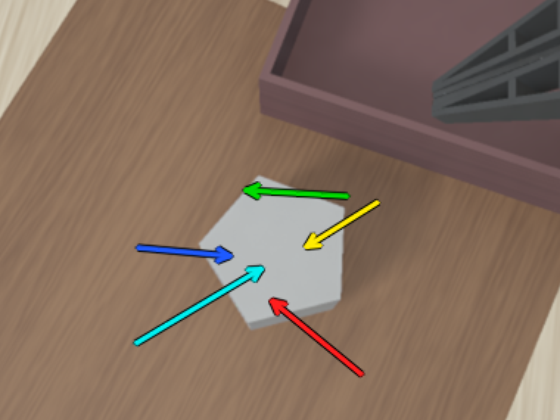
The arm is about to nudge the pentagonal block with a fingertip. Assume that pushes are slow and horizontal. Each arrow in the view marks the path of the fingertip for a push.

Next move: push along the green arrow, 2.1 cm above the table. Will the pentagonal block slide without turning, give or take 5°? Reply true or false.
false

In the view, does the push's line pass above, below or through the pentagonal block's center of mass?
Above it

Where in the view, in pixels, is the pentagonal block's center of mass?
(277, 257)

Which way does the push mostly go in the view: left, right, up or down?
left
